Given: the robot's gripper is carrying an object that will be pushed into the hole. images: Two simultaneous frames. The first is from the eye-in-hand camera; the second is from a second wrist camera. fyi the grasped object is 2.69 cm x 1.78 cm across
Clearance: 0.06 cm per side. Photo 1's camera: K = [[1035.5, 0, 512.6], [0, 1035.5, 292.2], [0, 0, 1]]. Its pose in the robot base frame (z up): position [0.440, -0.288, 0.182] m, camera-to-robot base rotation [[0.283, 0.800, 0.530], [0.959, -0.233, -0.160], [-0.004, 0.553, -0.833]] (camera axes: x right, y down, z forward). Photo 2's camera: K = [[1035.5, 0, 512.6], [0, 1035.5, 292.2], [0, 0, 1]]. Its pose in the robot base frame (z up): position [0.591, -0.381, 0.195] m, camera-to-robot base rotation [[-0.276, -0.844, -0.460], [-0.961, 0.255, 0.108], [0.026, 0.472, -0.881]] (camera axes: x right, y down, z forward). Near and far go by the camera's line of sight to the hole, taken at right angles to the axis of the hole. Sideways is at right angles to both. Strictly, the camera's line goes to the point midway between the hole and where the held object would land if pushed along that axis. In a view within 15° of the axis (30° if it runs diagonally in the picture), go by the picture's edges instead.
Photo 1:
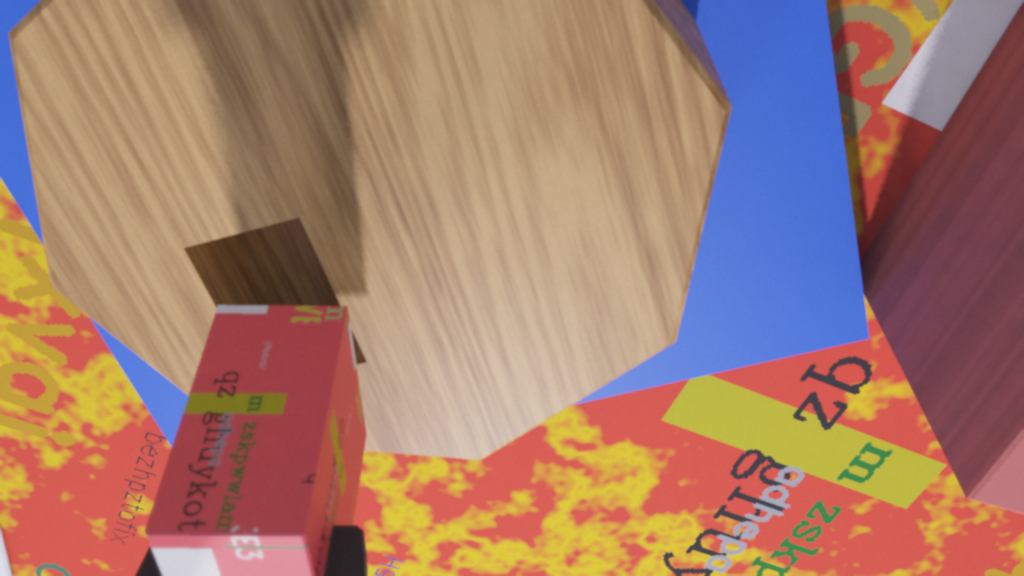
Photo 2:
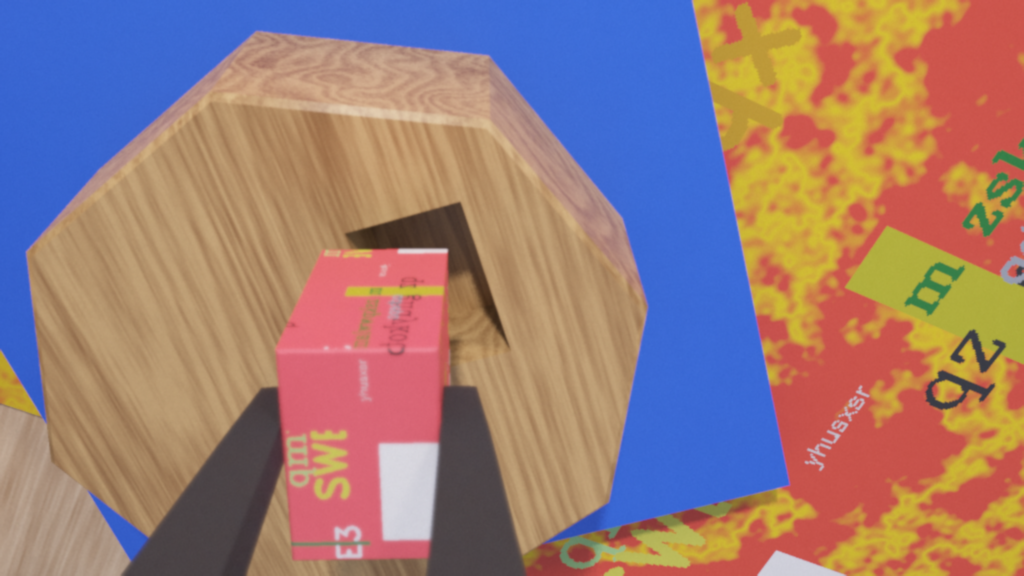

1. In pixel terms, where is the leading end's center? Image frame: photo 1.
[297, 371]
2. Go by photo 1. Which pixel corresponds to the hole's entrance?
[278, 307]
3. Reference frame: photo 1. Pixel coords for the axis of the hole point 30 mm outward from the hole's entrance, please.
[235, 434]
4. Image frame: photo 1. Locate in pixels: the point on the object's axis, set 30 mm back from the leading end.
[257, 548]
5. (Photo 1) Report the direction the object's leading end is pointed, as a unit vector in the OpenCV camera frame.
[0.01, -0.67, 0.74]
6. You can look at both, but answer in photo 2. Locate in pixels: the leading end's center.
[388, 336]
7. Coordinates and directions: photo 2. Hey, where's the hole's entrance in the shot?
[430, 294]
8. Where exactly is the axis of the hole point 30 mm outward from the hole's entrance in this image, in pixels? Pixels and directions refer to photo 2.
[420, 399]
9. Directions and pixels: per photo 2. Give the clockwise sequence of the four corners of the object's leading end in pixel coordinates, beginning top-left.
[322, 249], [447, 248], [450, 418], [333, 419]
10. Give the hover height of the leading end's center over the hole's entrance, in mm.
15.1 mm
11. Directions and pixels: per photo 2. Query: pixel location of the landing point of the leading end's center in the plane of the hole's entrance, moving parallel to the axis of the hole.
[396, 288]
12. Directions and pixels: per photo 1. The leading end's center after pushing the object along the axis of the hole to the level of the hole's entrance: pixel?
[314, 312]
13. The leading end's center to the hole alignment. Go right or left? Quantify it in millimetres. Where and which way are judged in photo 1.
left, 5.5 mm
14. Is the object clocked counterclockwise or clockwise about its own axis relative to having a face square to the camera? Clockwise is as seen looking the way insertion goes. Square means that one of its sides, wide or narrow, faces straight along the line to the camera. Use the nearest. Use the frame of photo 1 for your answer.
counterclockwise
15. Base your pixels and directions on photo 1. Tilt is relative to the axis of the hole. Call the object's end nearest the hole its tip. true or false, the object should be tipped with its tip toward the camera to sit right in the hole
false
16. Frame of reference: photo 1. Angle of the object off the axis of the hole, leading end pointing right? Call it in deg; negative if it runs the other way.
-3
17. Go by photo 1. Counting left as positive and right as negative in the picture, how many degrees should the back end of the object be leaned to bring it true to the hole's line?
3°
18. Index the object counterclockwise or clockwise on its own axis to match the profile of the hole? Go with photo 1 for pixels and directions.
counterclockwise
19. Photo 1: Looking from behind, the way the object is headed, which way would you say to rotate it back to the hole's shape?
Counterclockwise.
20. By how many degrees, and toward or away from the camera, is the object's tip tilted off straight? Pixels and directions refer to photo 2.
9 degrees, away from the camera.
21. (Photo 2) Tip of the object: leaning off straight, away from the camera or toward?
Away
